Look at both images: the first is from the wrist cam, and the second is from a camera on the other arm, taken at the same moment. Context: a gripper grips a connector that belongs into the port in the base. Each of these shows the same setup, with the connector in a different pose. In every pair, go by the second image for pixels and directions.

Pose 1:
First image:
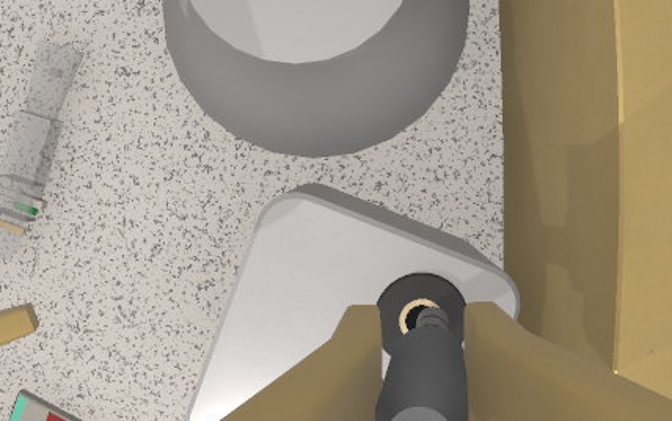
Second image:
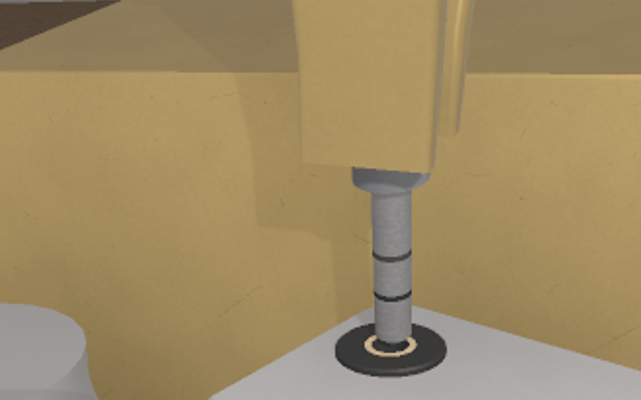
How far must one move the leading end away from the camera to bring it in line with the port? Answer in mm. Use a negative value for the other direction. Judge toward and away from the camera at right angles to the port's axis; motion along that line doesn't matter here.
-2.2

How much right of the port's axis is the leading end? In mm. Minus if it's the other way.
0.6

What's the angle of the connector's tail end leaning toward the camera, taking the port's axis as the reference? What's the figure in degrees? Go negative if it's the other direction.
6

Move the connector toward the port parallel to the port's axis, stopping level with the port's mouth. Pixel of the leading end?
(393, 338)

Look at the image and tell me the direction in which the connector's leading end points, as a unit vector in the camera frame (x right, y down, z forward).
[0.13, 0.78, 0.62]

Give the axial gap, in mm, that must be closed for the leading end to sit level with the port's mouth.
0.4 mm

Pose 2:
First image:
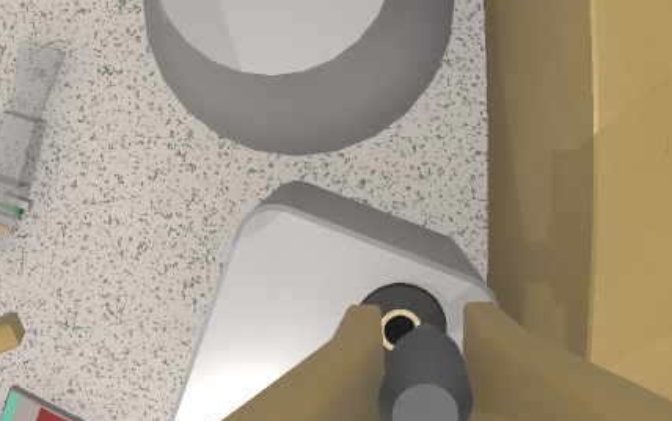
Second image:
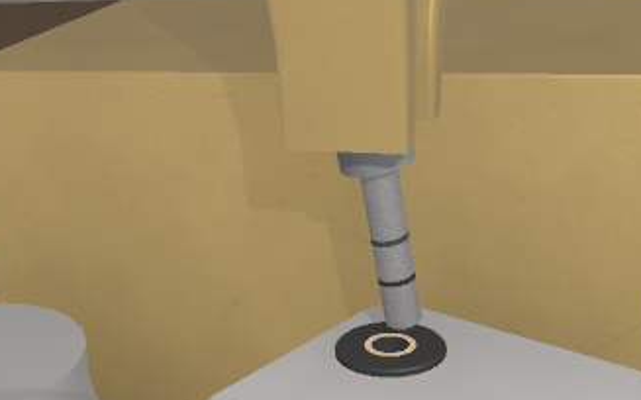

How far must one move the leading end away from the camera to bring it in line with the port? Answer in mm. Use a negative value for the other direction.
-4.6

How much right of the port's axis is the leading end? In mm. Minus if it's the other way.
2.4

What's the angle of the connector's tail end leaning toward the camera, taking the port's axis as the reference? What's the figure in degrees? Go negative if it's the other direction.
3

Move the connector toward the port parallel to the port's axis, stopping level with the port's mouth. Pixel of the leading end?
(404, 332)

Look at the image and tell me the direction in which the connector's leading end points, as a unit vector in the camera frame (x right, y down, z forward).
[0.25, 0.81, 0.53]

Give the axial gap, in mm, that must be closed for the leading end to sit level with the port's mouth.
1.6 mm

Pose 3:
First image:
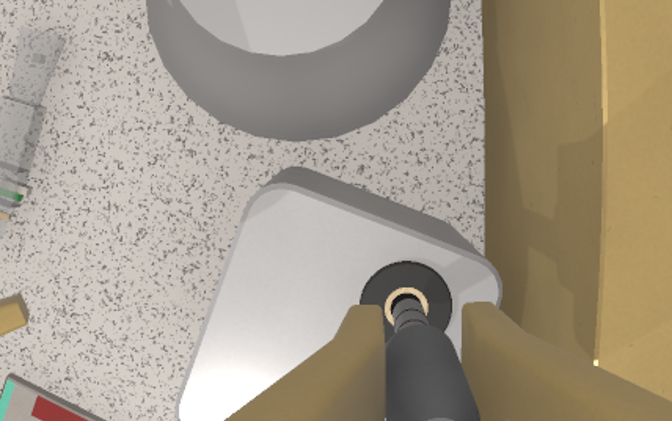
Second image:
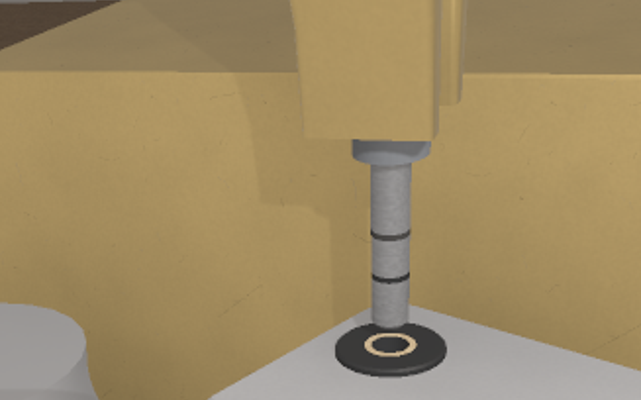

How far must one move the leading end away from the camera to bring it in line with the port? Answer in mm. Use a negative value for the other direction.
-0.1

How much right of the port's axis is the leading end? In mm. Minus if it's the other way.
-0.1

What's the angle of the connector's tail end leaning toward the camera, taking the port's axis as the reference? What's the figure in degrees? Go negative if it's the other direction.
2

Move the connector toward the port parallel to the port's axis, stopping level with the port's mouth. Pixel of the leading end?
(389, 344)

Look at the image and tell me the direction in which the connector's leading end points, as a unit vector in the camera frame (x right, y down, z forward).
[0.10, 0.83, 0.55]

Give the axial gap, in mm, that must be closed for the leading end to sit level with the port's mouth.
4.0 mm

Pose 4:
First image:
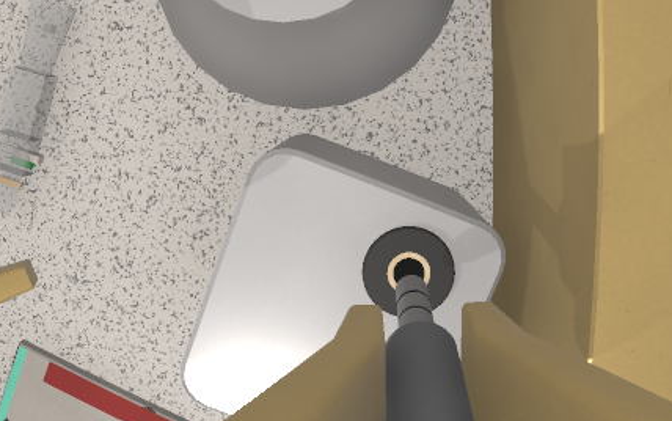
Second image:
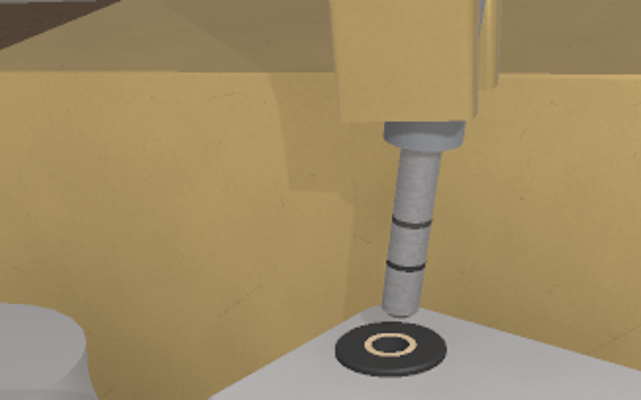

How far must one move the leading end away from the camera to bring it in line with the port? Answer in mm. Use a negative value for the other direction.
0.3

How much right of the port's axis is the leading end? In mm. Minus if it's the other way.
1.5

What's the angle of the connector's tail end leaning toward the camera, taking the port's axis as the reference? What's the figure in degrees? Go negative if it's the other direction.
2

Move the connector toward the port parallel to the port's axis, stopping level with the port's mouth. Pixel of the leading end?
(398, 345)

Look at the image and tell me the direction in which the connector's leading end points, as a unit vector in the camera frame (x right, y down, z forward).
[-0.01, 0.82, 0.58]

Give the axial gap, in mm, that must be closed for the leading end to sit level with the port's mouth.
6.3 mm
